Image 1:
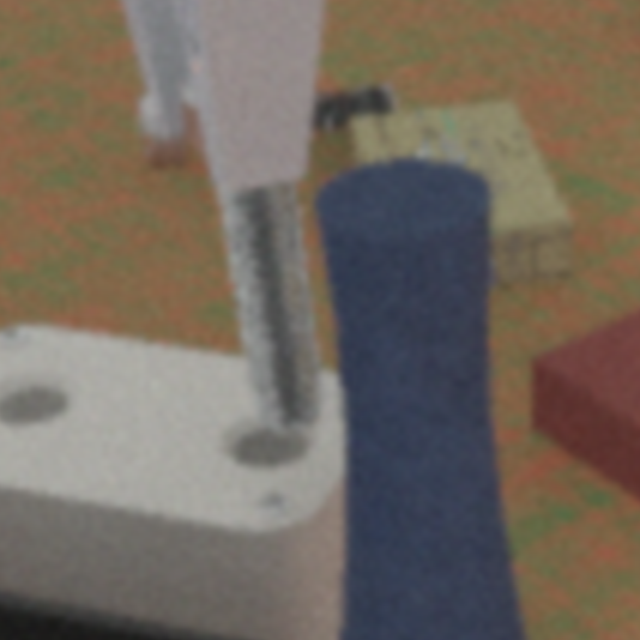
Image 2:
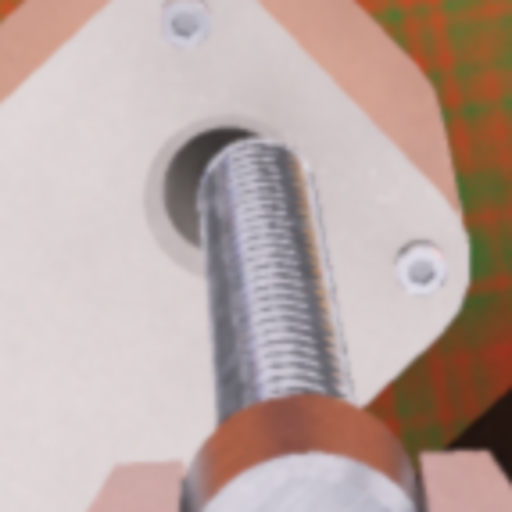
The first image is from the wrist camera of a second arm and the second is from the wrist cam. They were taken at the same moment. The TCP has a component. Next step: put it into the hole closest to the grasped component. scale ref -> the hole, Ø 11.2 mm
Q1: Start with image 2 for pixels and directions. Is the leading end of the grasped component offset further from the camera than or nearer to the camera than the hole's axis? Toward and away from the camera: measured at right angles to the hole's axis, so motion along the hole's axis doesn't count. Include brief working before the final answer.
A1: Image 2: tip at (257, 192), hole at (227, 198)
Image 1: tip at (290, 412), hole at (270, 439)
Let g be the gap along the axis, d the offset away from image 2's camera, and s the offset to the right in image 2
s ≈ 2.5 mm
In image 2 it looks -0.6 mm out along the axis: 0.36 g + 0.93 d - 0.01 s = -0.6
In image 1 it looks 3.5 mm out along the axis: 0.84 g - 0.16 d - 0.52 s = 3.5
Solving: g = 5.2 mm, d = -2.6 mm
=> nearer
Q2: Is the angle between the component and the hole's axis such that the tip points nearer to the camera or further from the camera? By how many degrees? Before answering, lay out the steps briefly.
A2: If it were straight, the component would be seen about 21° from end-on
It's seen about 25° from end-on
Its rear end leans 25 - 21 = 4° further from the camera, so its tip points nearer to the camera
=> 4° nearer
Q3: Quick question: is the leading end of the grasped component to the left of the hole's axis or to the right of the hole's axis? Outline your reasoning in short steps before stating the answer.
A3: Tip at (257, 192), hole at (227, 198)
Gap along the axis ≈ 5.3 mm
Pushed straight in, it lands at (257, 168)
Its miss has a component of 29.4 px to the right
Scale that way ≈ 11.7 px/mm
Offset = 29.4 / 11.7 = 2.5 mm
=> right
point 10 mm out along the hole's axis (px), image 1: (264, 380)
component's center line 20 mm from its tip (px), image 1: (273, 296)
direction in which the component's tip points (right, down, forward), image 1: [0.03, 0.82, 0.57]
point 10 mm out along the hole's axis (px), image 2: (225, 245)
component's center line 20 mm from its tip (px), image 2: (273, 309)
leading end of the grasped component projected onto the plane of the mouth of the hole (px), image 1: (293, 443)
